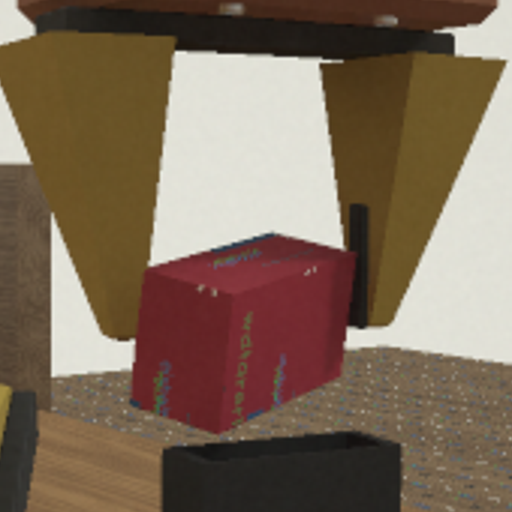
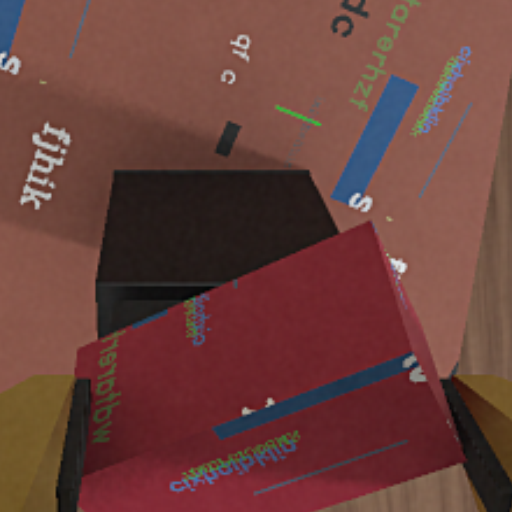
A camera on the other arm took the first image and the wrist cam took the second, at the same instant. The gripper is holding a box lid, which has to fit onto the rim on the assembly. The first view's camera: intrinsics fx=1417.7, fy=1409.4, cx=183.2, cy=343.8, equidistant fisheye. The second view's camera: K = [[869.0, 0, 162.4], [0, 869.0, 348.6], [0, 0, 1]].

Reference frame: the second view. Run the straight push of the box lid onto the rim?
Not yet. Tilt the box lid's back end 3.0° to the right and 12.2° nearer to the camera, pivoting on its leading end. Turn it 29.5° clockwise, as seen from its back end. Shift the box lid 3 mm to the left and 18 mm further from the camera. Then slide it straight on.

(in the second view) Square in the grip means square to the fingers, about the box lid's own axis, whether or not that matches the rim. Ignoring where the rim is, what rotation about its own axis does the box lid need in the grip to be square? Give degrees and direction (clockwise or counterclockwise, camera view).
29.6° clockwise
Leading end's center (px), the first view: (240, 391)
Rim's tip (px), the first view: (283, 446)
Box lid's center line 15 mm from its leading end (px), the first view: (248, 322)
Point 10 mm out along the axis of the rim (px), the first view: (284, 396)
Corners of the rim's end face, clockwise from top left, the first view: (161, 447), (355, 430), (402, 444), (202, 464)
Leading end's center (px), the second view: (246, 335)
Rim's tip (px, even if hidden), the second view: (237, 406)
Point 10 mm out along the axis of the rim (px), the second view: (242, 438)
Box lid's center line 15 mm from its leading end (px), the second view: (252, 402)
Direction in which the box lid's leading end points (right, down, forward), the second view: [0.01, -0.65, 0.76]
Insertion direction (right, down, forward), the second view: [0.00, -0.47, 0.88]
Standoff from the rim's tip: 8 mm
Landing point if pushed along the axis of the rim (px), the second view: (242, 311)
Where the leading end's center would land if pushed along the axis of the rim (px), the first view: (239, 431)

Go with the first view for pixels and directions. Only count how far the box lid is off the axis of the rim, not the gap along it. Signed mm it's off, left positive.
9 mm
